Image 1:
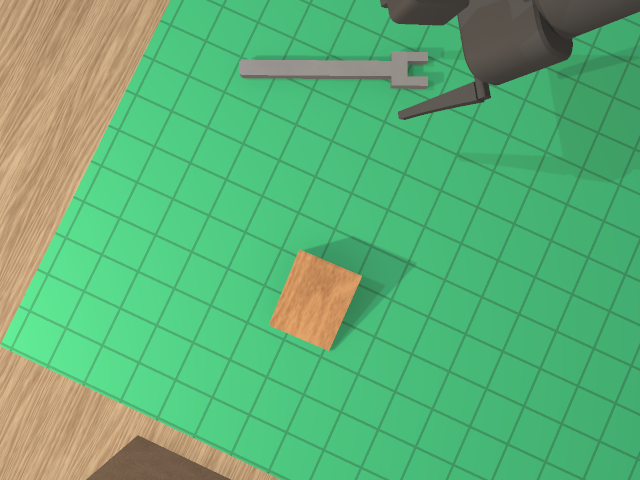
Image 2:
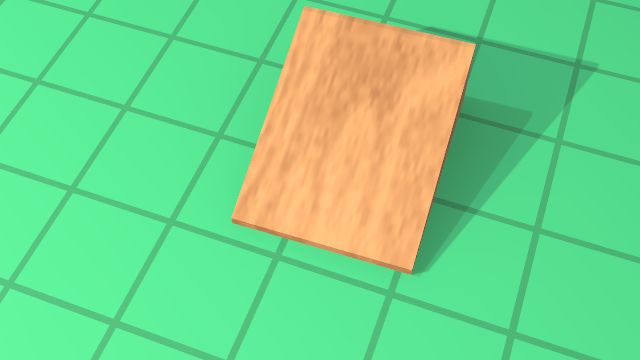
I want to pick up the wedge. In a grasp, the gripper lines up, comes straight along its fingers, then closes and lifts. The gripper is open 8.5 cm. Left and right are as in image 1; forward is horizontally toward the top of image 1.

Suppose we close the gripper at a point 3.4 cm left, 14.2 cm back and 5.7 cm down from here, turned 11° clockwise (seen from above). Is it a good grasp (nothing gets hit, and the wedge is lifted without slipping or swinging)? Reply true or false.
false
